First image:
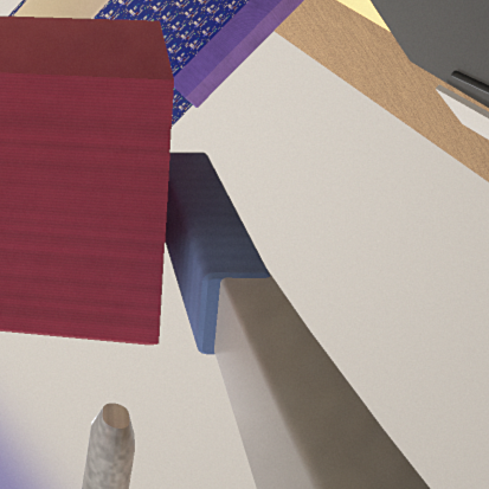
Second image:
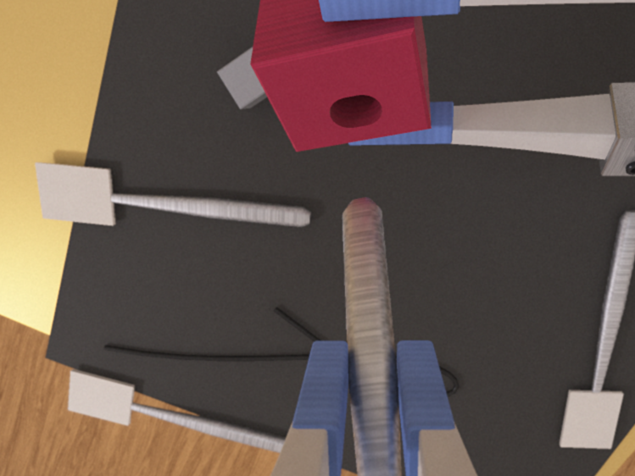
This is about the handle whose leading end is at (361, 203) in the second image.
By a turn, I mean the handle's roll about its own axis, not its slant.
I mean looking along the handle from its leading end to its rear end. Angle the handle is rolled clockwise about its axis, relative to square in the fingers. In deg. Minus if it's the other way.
11
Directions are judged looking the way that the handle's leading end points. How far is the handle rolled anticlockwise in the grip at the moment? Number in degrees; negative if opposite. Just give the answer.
11
